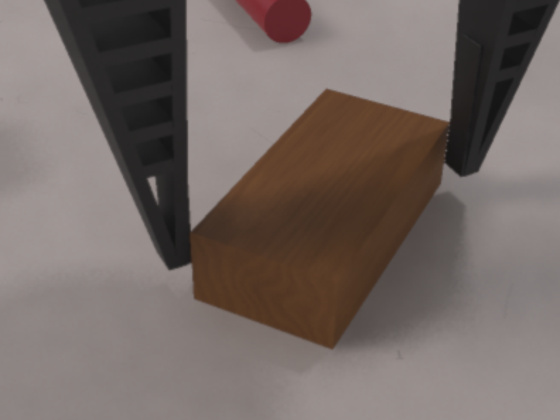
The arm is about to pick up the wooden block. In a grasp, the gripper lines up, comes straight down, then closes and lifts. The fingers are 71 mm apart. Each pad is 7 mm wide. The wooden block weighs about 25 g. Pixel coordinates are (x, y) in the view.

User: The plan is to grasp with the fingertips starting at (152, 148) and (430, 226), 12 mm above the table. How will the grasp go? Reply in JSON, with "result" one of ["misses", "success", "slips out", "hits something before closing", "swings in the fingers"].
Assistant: {"result": "success"}
